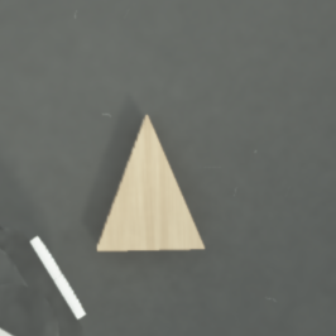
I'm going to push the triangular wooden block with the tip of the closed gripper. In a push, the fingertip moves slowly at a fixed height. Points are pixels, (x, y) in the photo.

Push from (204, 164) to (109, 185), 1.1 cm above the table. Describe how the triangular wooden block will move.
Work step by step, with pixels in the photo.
In the photo, it goes mostly left.
The center of mass is at (148, 202).
The push's line passes above the center of mass.
Pushing left, above the center of mass, turns it counterclockwise.
Answer: It slides, and turns counterclockwise by about 45° (seen from above).
